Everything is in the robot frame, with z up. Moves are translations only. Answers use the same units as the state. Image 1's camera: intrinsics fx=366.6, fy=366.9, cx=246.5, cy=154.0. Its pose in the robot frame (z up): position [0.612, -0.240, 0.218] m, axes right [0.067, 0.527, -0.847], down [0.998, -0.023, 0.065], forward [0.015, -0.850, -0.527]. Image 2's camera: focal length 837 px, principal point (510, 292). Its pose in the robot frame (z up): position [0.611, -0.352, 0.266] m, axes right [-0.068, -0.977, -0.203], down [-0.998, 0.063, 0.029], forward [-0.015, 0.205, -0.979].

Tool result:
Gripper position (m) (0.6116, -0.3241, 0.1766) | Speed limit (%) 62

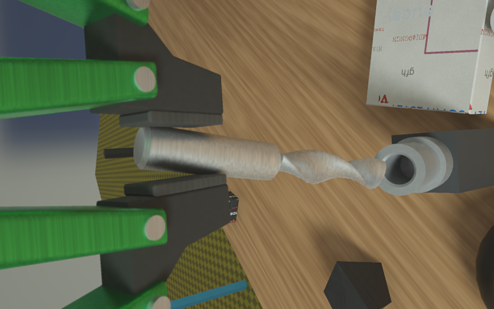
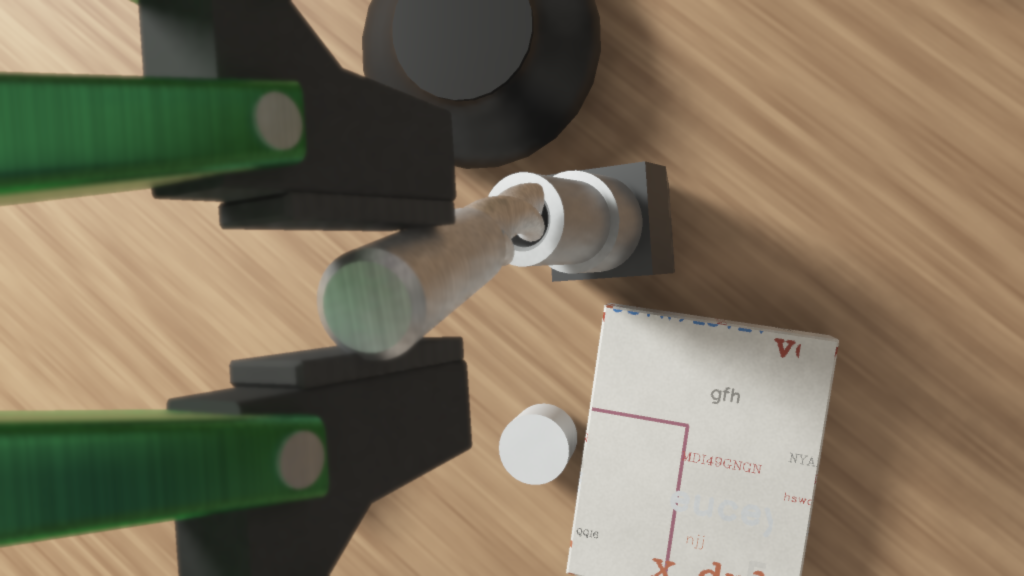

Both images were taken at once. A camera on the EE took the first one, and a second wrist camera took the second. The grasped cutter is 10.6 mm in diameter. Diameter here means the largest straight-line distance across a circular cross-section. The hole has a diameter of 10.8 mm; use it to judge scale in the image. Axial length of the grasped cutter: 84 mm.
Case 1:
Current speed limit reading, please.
62%

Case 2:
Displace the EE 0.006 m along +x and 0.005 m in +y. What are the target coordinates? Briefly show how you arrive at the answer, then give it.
Now at (0.6116, -0.3241, 0.1766)
Move by (0.0060, 0.0050, 0.0000)
x: 0.6116 + 0.0060 = 0.6176
y: -0.3241 + 0.0050 = -0.3191
z: 0.1766 + 0.0000 = 0.1766
=> (0.6176, -0.3191, 0.1766)
